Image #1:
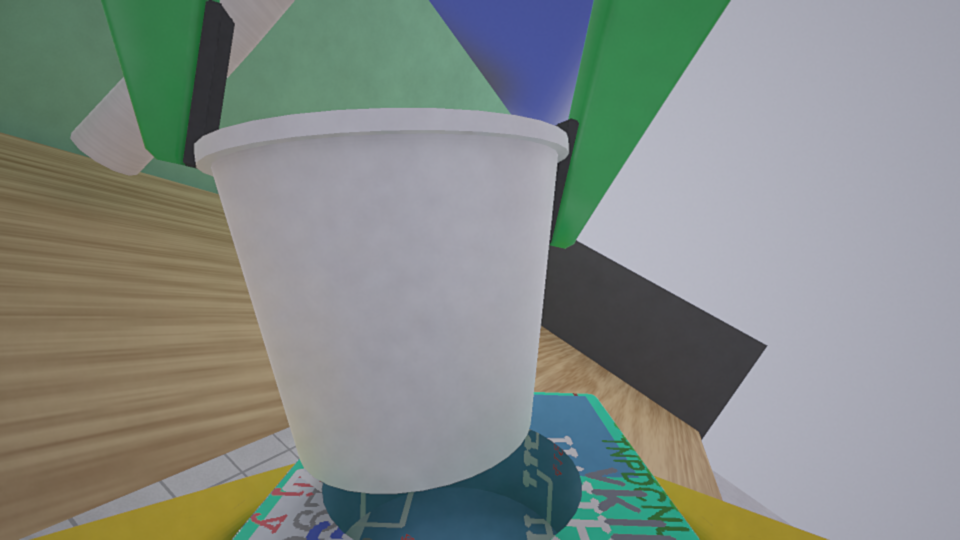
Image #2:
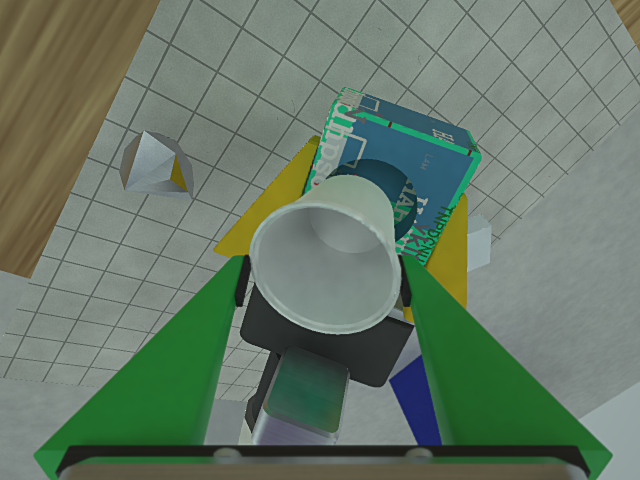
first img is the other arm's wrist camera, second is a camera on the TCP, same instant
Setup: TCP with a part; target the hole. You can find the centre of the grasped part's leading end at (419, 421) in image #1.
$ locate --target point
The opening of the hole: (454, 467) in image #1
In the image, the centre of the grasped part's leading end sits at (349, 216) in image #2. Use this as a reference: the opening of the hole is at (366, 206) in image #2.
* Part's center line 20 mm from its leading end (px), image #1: (408, 301)
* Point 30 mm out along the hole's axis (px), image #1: (459, 294)
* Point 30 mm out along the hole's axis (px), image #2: (360, 241)
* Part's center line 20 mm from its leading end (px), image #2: (338, 239)
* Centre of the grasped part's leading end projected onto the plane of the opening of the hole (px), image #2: (351, 206)
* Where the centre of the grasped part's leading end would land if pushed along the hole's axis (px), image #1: (417, 474)
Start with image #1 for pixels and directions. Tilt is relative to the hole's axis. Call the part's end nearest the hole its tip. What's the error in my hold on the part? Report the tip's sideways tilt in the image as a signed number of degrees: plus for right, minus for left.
5.8°
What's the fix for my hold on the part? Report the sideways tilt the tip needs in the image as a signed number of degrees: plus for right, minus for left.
-5.8°
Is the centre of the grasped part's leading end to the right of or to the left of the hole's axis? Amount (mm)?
6.2 mm left
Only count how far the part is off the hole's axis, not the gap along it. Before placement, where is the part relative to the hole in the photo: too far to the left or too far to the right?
It's too far to the left.
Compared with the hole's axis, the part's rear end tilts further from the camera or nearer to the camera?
Nearer
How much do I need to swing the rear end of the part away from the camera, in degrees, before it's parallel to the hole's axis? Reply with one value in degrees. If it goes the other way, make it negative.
+1.5
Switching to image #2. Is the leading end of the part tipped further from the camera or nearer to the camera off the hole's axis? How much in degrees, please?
1.2° nearer
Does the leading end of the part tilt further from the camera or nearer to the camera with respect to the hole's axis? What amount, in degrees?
1.2° nearer
